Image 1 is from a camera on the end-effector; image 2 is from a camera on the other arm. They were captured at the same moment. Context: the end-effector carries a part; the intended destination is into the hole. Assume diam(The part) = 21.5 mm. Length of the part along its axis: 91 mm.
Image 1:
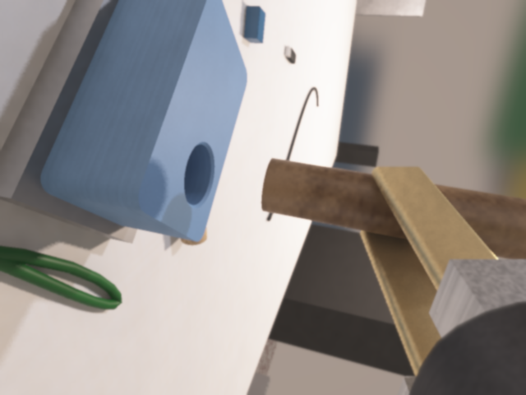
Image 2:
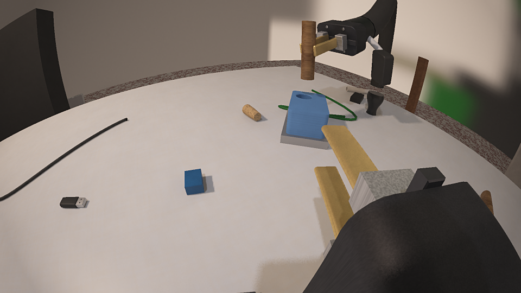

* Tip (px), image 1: [268, 184]
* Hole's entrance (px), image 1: [200, 175]
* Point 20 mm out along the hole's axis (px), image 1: [245, 182]
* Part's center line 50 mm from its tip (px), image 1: [400, 208]
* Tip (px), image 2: [307, 78]
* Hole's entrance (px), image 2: [304, 96]
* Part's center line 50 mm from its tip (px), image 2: [308, 47]
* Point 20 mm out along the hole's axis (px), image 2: [305, 84]
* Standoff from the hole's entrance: 30 mm
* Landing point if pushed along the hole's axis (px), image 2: [305, 96]
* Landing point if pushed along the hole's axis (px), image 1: [199, 174]
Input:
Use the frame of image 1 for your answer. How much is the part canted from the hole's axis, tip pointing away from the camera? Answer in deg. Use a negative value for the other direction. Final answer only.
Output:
-3
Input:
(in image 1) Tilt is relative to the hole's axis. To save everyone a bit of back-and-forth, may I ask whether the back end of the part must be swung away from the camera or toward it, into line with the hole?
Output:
Toward
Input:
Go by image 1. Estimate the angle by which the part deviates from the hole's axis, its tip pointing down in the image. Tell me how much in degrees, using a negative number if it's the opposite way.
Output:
-1
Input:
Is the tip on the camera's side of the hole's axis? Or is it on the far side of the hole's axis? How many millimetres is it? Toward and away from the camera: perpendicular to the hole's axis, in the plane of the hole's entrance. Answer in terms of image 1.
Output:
Camera's side, 2 mm
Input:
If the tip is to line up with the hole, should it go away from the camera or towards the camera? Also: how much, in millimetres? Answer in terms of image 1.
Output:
Away, 2 mm
